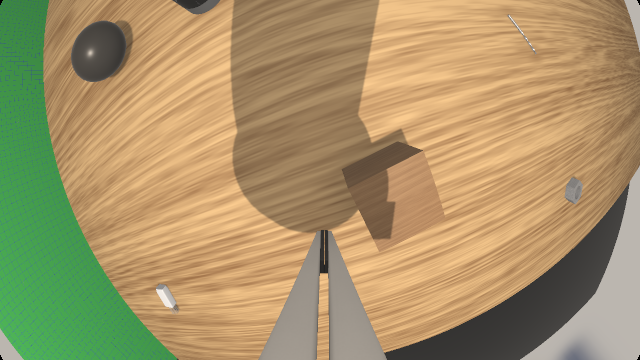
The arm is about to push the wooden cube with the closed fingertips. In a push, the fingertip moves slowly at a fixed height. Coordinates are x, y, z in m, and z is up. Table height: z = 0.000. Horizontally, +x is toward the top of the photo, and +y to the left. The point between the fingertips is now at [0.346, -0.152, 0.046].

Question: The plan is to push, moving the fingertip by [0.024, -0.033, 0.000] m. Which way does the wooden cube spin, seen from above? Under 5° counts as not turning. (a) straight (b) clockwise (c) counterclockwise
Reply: b

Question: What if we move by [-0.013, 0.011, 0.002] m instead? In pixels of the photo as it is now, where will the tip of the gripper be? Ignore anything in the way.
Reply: [308, 253]

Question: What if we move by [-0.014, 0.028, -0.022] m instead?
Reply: [290, 237]
